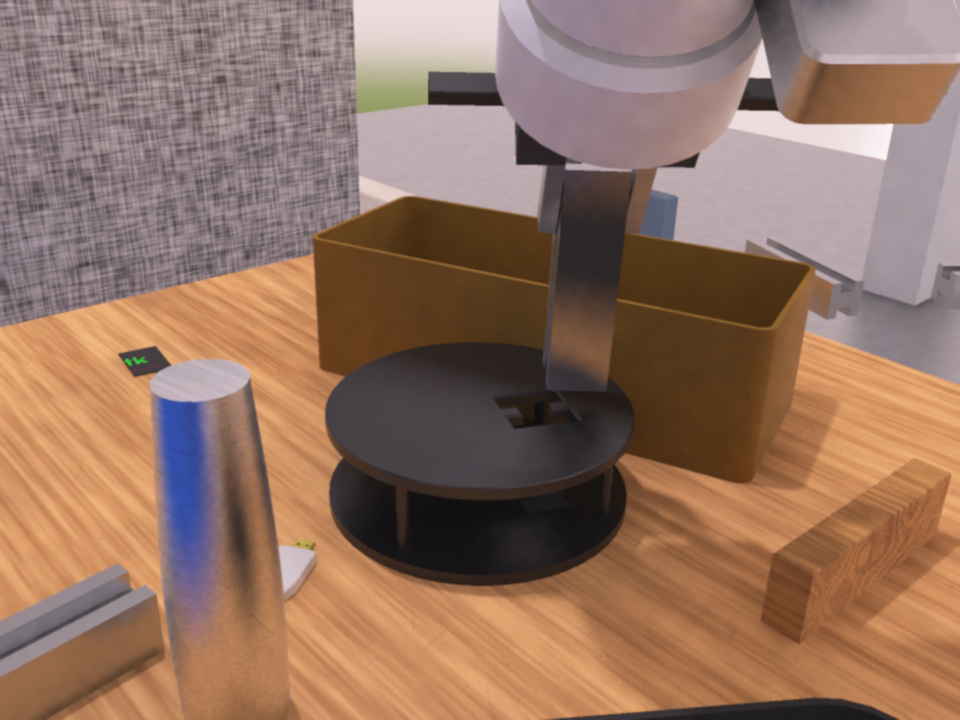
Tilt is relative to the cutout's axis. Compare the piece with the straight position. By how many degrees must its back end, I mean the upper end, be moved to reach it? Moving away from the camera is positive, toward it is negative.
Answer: +4°

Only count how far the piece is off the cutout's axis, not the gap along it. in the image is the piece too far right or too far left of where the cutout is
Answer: too far right

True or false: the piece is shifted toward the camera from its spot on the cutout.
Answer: False

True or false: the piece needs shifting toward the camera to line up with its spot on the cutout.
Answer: True

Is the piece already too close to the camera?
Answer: No

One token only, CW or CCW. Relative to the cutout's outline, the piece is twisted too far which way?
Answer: CW

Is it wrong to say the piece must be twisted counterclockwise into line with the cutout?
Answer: No

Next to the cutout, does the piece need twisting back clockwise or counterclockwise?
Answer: counterclockwise
